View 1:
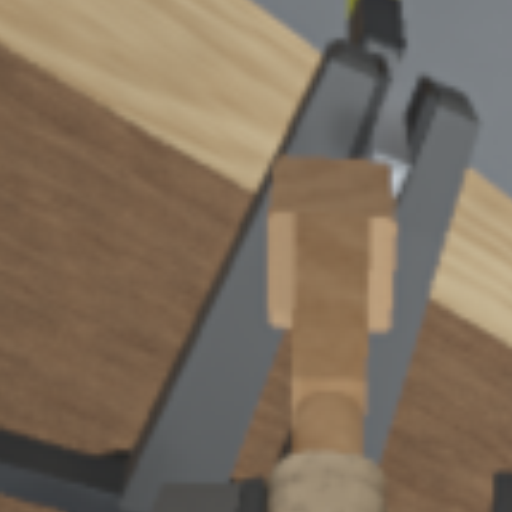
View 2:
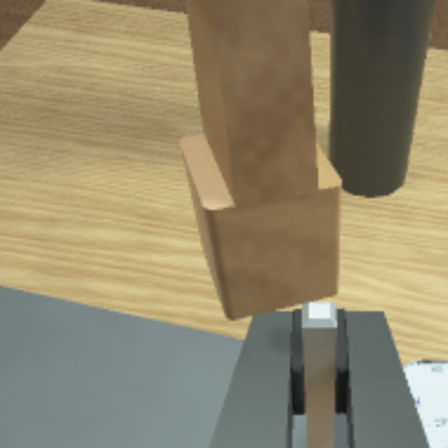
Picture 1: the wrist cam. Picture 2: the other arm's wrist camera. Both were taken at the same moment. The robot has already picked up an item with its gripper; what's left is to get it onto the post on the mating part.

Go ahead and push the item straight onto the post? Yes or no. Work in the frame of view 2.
No. Twist the item 19 deg clockwise, as seen from its tail end. Move the item 7 mm right and 2 mm farther from the camera. Then guide it straight on.
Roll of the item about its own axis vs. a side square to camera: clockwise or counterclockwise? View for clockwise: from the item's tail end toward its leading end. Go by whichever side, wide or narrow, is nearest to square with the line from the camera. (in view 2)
Counterclockwise
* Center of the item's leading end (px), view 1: [332, 213]
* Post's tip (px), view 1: [385, 179]
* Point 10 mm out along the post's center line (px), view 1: [387, 212]
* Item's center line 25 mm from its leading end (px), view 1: [330, 315]
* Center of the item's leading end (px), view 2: [269, 272]
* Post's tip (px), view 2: [319, 310]
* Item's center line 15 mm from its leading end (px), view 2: [258, 166]
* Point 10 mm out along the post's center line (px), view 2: [318, 257]
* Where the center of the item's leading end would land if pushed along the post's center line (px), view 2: [274, 324]
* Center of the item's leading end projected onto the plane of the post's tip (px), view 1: [332, 180]
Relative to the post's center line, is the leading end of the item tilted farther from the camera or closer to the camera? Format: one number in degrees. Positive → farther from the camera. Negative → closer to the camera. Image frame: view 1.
0
